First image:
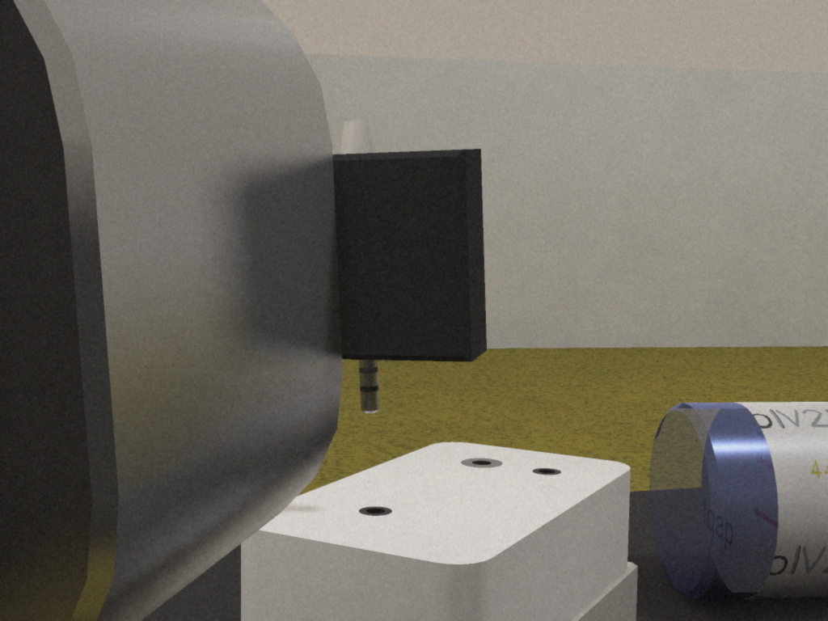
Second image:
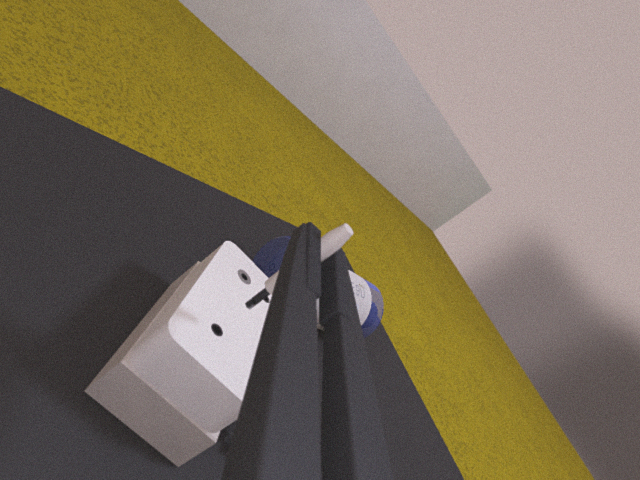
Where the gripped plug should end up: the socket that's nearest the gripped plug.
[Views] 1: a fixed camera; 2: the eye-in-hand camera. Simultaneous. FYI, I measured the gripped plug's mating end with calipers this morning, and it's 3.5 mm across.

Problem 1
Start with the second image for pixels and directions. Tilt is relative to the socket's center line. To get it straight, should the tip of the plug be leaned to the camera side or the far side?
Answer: Lean it 4° to the camera side.
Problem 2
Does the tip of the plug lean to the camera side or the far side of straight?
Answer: It leans to the far side, by 4°.
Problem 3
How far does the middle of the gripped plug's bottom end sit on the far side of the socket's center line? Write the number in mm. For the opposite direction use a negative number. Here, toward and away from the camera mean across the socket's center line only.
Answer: -2
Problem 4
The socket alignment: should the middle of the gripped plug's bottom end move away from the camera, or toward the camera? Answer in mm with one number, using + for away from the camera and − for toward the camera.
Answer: 2
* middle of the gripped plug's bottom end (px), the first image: (370, 411)
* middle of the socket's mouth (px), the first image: (375, 511)
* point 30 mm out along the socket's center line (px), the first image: (377, 355)
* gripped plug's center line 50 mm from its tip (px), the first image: (358, 144)
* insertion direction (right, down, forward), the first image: [-0.01, 1.00, 0.09]
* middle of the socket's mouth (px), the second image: (217, 329)
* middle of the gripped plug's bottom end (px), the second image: (247, 306)
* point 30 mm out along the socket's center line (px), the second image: (268, 291)
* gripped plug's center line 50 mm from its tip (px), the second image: (340, 235)
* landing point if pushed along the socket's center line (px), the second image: (215, 330)
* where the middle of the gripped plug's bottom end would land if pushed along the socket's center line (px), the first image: (369, 512)
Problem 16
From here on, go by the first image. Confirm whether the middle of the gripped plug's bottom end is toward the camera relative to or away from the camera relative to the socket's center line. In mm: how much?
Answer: toward, 1 mm
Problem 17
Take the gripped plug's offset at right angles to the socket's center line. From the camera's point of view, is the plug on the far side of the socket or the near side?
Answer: The near side
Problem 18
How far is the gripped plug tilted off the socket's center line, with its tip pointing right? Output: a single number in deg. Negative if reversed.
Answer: 3
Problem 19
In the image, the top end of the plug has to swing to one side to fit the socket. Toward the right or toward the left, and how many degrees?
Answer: Toward the right, 3°
